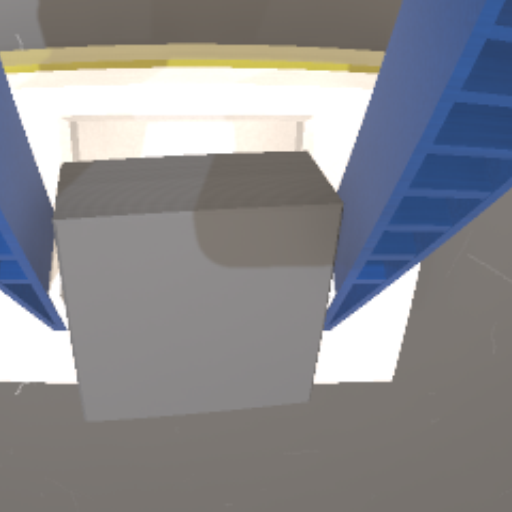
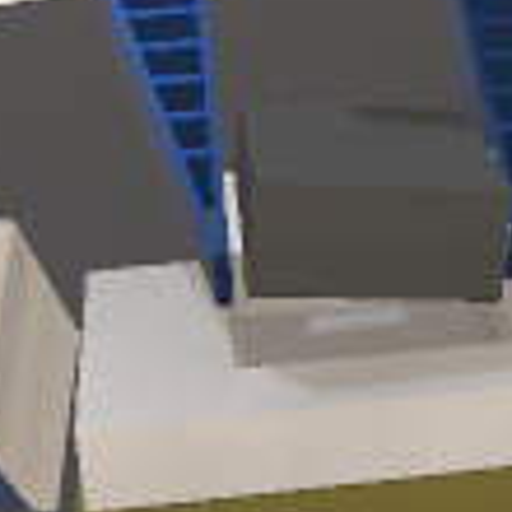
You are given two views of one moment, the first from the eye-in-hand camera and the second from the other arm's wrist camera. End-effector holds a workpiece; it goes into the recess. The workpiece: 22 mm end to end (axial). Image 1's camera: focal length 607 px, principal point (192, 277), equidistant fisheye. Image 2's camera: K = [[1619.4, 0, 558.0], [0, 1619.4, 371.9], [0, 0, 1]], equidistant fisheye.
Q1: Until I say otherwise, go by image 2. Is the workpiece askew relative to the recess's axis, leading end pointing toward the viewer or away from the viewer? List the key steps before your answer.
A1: If it were straight, the workpiece would be seen about 70° from end-on
It's seen about 68° from end-on
Its tail end leans 70 - 68 = 2° toward the viewer, so its leading end points away from the viewer
Answer: Away

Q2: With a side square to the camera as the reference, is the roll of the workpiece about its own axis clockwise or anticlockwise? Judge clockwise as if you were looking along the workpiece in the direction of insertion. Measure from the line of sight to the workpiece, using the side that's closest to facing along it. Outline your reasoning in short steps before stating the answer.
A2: Across its leading end, its midline runs from (242, 249) to (473, 254)
Square to the camera, that would run from (243, 242) to (475, 261)
So it's rolled about 9° anticlockwise
Answer: Anticlockwise

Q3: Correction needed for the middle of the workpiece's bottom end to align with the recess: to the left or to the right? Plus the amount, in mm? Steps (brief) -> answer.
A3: Leading end at (359, 251), recess at (361, 302)
Gap along the axis ≈ 10.8 mm
Pushed straight in, it lands at (362, 303)
Its miss has a component of 0.5 px to the right
Scale that way ≈ 5.11 px/mm
Offset = 0.5 / 5.11 = 0.1 mm
Answer: 0.1 mm left

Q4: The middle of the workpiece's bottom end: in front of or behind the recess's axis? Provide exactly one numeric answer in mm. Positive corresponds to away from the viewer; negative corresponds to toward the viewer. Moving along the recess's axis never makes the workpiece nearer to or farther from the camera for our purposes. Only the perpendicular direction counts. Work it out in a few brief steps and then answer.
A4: Image 2: leading end at (359, 251), recess at (361, 302)
Image 1: leading end at (186, 257), recess at (186, 228)
Let g be the gap along the axis, d the offset away from image 2's camera, and s the offset to the right in image 2
s ≈ 0.1 mm
In image 2 it looks 9.7 mm out along the axis: 0.93 g + 0.37 d = 9.7
In image 1 it looks 5.9 mm out along the axis: 0.47 g - 0.88 d + 0.08 s = 5.9
Solving: g = 10.8 mm, d = -0.9 mm
Answer: -0.9

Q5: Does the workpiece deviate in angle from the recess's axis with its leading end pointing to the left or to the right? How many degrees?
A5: 7° left

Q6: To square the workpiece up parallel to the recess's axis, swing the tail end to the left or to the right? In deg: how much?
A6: 7° left

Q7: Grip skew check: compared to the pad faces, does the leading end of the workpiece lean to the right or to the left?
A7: Left
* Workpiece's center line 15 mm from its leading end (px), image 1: (195, 302)
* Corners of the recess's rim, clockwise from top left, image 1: (67, 125), (305, 124), (287, 318), (87, 318)
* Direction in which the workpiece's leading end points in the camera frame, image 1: [-0.12, -0.58, 0.81]
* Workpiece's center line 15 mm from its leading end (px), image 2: (366, 178)
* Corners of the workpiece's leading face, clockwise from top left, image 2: (236, 206), (453, 213), (497, 302), (250, 297)
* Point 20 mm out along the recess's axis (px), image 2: (356, 205)
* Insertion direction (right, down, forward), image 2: [0.00, 0.91, 0.41]
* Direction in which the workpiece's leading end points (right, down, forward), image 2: [-0.13, 0.89, 0.43]
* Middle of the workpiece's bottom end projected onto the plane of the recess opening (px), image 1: (186, 232)

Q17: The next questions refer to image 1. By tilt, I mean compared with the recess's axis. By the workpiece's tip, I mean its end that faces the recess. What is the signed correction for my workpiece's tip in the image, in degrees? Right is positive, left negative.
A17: 7°
